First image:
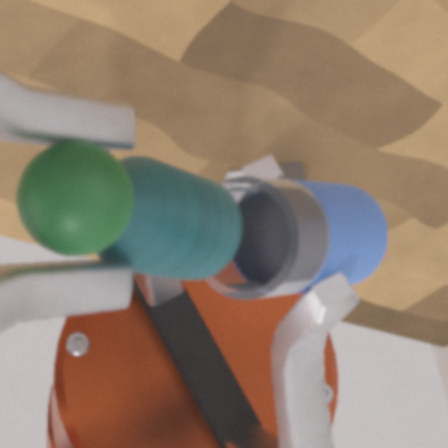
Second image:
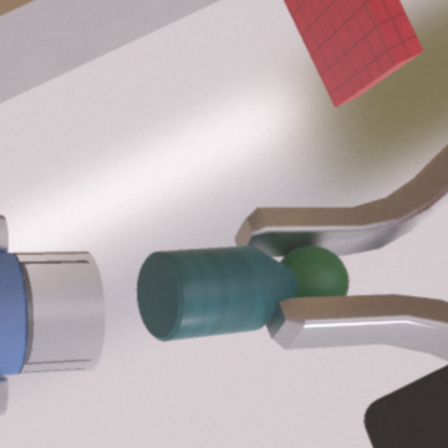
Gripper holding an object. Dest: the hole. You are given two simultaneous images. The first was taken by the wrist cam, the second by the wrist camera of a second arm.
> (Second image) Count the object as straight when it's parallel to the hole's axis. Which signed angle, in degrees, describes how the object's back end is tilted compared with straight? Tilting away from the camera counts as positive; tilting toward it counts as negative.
+8°
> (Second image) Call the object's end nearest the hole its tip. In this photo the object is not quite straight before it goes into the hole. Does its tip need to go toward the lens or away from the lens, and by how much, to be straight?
Away from the lens, 8°
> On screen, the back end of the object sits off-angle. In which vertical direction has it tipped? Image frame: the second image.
Up
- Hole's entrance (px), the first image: (242, 238)
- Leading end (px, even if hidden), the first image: (196, 229)
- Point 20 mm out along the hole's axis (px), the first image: (155, 240)
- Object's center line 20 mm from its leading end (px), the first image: (109, 207)
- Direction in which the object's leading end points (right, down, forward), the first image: [0.41, 0.13, 0.90]
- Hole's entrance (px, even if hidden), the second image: (86, 310)
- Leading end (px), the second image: (156, 296)
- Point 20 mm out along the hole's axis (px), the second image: (224, 305)
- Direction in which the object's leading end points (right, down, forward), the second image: [-0.90, 0.09, -0.42]
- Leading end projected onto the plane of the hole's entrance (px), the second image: (86, 299)
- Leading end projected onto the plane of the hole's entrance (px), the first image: (236, 228)
